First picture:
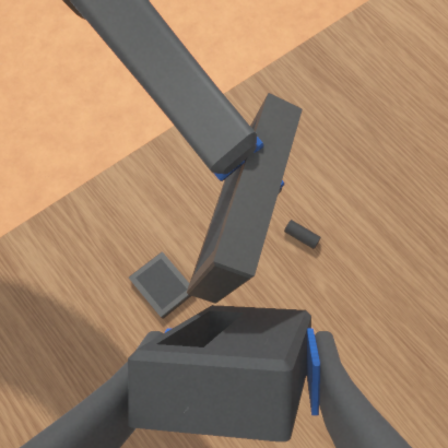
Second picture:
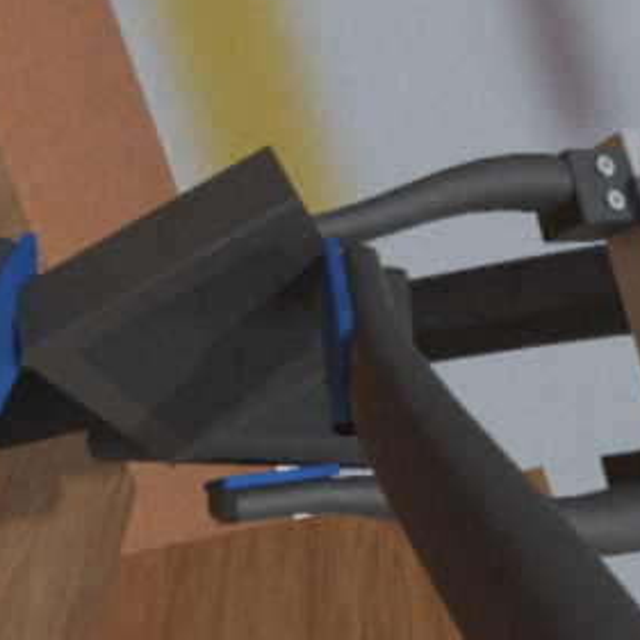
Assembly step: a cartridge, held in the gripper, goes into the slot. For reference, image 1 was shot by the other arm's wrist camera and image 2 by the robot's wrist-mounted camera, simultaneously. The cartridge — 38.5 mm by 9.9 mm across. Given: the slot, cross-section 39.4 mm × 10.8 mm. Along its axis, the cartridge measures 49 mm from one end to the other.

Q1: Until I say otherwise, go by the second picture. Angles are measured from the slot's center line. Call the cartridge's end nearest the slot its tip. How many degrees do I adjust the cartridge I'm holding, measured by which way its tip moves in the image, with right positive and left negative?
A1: -26°
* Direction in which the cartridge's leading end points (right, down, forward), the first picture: [-0.25, 0.91, -0.33]
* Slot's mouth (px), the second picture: (271, 399)
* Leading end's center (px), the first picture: (215, 287)

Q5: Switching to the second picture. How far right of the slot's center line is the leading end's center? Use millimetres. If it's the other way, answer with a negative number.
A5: -2.3

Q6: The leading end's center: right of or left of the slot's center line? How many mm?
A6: Left, 2.3 mm
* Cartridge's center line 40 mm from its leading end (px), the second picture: (175, 277)

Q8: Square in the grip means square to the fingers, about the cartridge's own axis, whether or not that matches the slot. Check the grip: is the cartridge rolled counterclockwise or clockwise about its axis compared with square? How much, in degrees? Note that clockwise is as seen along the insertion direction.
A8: Counterclockwise, 25°
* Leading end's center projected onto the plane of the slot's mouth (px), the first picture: (214, 324)
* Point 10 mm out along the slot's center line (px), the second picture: (280, 390)

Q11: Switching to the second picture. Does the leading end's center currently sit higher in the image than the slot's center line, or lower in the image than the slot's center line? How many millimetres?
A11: Higher, 1.3 mm

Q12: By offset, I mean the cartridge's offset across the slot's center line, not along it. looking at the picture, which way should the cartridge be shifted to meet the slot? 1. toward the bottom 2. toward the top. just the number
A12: 1
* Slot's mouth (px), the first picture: (207, 325)
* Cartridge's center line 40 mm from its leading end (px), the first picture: (255, 161)

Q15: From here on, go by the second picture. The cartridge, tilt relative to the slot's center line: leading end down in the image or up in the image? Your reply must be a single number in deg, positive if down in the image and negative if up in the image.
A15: 10

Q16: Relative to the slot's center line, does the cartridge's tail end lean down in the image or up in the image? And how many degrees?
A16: Up, 10°
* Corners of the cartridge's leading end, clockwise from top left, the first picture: (214, 265), (250, 278), (215, 303), (188, 294)
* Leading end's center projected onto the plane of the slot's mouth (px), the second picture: (258, 391)
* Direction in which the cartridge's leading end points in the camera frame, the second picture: [0.31, 0.58, 0.75]
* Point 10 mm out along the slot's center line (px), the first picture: (207, 287)
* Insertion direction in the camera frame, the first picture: [-0.03, 1.00, 0.08]
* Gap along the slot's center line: 9.8 mm

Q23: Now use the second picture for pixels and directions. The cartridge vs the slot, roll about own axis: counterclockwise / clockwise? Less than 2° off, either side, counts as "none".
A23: Counterclockwise

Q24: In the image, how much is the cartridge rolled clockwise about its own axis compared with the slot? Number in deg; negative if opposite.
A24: -26
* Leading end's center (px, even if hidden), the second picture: (266, 381)

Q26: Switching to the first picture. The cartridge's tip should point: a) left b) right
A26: b
